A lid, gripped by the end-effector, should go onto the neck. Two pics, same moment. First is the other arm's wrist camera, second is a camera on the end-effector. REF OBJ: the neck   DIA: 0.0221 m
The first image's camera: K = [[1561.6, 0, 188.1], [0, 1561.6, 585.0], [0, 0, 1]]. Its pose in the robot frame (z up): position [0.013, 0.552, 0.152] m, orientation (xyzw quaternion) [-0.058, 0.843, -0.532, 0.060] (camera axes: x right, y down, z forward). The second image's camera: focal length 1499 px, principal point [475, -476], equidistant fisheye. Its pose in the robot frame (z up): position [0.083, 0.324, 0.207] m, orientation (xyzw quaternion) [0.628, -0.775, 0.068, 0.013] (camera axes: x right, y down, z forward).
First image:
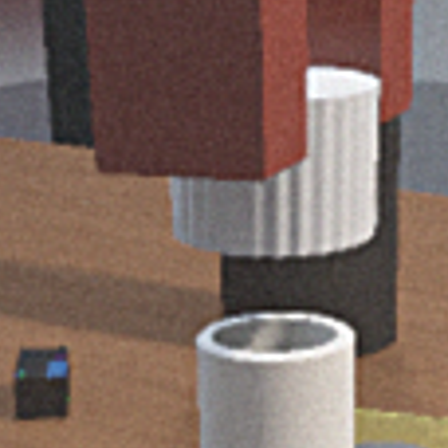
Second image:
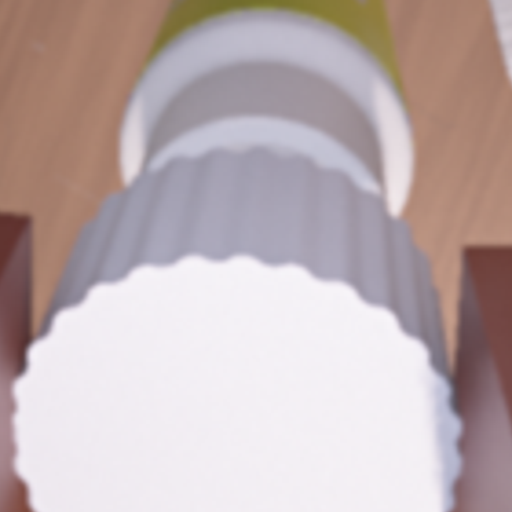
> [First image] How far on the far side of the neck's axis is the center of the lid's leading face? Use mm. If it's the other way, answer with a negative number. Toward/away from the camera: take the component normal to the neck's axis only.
0
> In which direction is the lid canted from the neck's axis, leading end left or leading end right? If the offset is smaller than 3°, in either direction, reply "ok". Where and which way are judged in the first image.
ok
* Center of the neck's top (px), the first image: [274, 334]
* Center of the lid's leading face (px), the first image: [273, 230]
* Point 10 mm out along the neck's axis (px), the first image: [273, 264]
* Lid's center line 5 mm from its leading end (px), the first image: [273, 193]
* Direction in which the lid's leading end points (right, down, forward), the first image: [0.02, 0.89, 0.45]
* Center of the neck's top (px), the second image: [258, 243]
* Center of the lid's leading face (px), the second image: [250, 317]
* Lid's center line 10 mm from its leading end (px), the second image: [243, 382]
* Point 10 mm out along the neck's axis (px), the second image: [254, 291]
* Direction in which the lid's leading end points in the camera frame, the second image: [-0.09, 0.06, 0.99]
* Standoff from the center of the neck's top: 15 mm
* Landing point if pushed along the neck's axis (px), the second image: [257, 243]
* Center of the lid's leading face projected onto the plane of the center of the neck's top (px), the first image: [275, 334]
